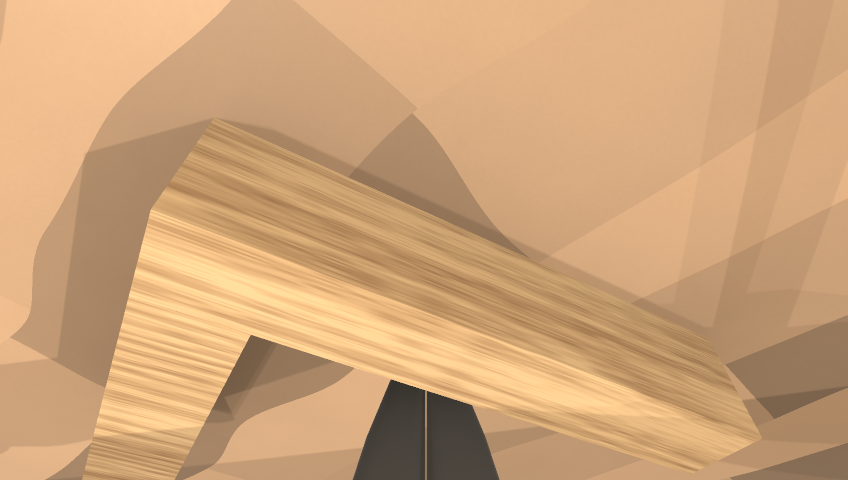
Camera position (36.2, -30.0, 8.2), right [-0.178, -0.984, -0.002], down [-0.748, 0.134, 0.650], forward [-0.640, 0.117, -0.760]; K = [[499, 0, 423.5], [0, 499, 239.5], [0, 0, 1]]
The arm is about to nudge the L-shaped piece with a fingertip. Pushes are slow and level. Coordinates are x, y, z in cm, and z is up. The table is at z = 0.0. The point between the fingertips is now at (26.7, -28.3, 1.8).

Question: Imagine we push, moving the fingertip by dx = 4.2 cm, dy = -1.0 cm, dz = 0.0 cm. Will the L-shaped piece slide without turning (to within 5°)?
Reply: No
